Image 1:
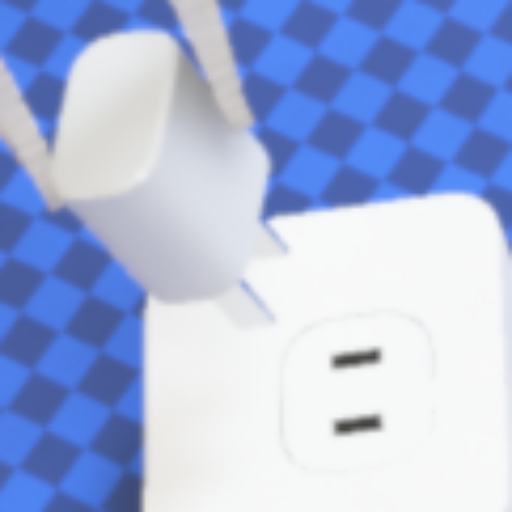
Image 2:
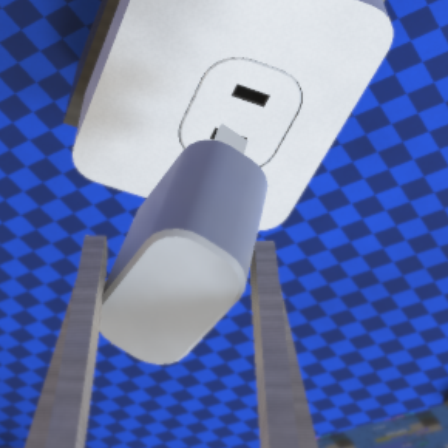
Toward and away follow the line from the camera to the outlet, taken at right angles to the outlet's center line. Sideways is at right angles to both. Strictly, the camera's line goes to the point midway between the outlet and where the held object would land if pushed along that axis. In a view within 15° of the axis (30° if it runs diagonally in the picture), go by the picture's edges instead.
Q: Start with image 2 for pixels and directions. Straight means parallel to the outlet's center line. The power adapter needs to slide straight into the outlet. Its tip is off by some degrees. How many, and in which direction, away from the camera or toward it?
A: 5 degrees, away from the camera.
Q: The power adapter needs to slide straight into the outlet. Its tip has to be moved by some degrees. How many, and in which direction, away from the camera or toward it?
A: 5 degrees, toward the camera.
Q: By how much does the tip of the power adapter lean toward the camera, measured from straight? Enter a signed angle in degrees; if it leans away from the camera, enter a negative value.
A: -5°
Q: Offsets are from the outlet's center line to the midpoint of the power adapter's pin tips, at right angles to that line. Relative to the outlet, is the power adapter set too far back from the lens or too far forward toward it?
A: Too far forward toward the lens, 6.7 mm.
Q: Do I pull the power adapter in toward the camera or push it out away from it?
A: Push it out away from the camera, 6.7 mm.
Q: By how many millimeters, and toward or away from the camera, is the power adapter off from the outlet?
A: 6.7 mm toward the camera.
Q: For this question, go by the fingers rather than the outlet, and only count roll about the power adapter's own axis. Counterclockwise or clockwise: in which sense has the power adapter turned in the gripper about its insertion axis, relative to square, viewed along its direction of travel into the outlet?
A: Clockwise
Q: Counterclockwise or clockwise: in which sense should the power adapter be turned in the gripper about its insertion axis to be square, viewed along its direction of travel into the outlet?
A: Counterclockwise
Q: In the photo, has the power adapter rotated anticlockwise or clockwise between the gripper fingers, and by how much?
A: It has rotated 30° clockwise between the fingers.
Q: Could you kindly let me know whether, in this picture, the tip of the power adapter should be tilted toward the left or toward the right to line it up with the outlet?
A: The tip should be tilted toward the left.
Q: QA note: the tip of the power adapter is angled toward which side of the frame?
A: Right
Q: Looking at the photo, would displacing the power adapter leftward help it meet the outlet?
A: No
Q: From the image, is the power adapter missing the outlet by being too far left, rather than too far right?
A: Yes
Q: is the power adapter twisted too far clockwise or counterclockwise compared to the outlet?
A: clockwise
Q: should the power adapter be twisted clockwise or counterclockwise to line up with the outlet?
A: counterclockwise
